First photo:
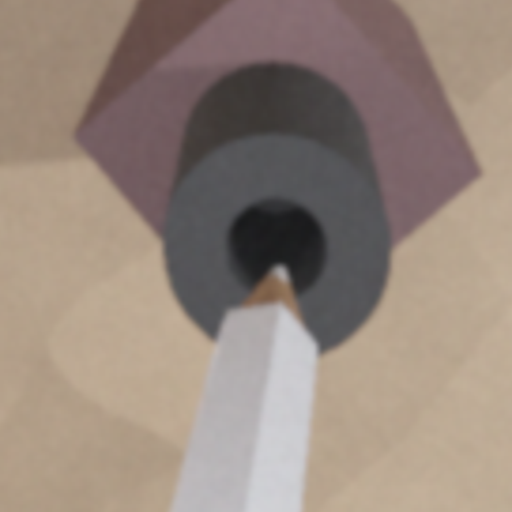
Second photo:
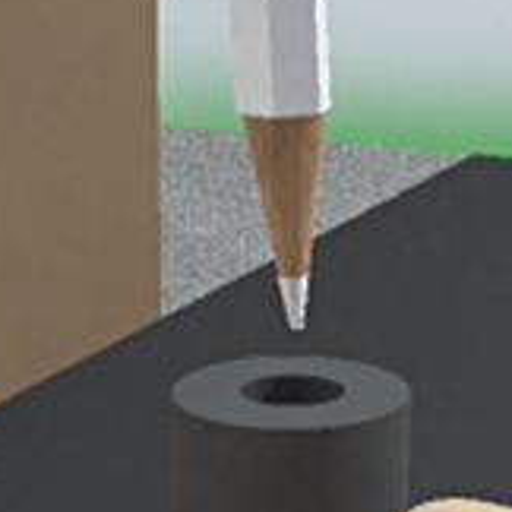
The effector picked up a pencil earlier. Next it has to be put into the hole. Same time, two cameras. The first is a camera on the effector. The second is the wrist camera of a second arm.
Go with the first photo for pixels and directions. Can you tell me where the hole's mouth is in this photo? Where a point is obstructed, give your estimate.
[276, 248]
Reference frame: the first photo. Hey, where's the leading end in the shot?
[278, 271]
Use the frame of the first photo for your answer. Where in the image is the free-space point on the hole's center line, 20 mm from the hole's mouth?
[276, 315]
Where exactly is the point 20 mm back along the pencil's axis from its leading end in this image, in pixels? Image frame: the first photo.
[265, 344]
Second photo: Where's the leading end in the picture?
[296, 327]
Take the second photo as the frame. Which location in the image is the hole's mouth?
[293, 390]
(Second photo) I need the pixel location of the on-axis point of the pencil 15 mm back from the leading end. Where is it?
[287, 182]
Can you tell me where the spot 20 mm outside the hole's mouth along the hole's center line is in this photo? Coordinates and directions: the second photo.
[294, 198]
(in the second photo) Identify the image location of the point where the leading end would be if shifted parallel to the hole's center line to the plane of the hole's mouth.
[295, 390]
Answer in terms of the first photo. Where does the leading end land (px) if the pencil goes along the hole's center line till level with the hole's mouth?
[278, 250]
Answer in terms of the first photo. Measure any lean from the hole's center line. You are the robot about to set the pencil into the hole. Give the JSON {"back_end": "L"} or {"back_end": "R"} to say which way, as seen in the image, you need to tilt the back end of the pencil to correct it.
{"back_end": "R"}
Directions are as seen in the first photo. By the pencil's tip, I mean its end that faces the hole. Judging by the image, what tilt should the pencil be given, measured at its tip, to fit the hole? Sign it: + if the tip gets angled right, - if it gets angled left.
-3.6°
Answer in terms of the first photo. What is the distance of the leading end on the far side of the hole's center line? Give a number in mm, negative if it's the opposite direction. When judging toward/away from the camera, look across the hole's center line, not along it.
0.2
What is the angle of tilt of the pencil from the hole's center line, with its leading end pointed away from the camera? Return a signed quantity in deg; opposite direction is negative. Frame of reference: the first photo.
-0.2
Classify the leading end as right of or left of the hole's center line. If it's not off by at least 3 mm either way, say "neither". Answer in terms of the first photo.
neither
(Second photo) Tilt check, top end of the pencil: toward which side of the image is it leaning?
Left
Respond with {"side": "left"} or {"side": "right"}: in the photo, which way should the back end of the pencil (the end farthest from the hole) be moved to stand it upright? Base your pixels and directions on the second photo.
{"side": "right"}
